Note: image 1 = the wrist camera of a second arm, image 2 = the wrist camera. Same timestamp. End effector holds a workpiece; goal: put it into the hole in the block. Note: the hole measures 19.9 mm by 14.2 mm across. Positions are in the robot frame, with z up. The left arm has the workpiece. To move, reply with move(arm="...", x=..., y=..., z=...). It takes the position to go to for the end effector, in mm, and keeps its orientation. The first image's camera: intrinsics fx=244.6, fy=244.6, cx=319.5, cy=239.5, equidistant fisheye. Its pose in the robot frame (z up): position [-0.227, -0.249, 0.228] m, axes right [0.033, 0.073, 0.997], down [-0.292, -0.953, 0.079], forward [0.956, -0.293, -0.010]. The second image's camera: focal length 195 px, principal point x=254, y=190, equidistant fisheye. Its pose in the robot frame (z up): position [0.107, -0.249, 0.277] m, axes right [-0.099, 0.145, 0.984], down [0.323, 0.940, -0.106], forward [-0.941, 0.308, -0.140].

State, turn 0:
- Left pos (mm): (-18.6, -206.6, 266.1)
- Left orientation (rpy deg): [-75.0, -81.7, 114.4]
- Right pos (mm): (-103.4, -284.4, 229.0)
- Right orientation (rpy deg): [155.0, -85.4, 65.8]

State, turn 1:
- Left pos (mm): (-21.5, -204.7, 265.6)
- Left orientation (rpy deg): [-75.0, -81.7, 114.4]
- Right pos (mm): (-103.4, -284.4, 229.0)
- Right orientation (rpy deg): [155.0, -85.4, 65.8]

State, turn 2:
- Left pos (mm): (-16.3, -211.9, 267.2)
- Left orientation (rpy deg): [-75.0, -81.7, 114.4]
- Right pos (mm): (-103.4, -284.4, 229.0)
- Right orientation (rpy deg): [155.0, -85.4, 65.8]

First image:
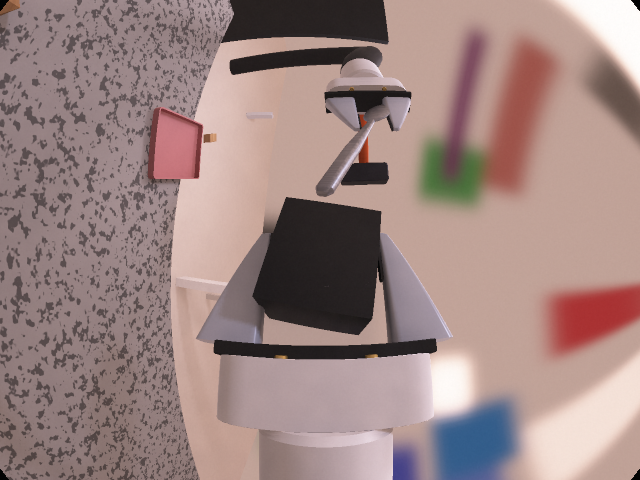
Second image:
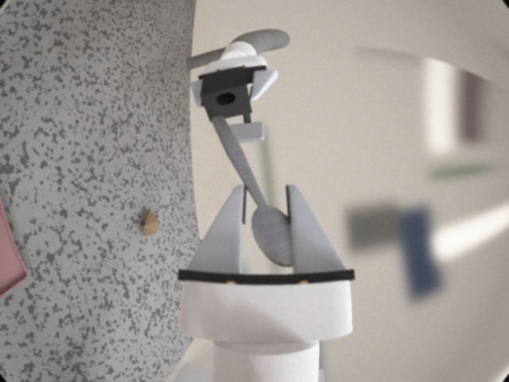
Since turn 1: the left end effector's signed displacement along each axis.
(5.2, -7.2, 1.6)
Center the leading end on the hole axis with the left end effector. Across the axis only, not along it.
move(arm="left", x=-14.5, y=-215.8, z=277.4)
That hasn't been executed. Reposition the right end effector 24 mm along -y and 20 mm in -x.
move(arm="right", x=-123.4, y=-308.4, z=229.0)
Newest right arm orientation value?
[155.0, -85.4, 65.8]
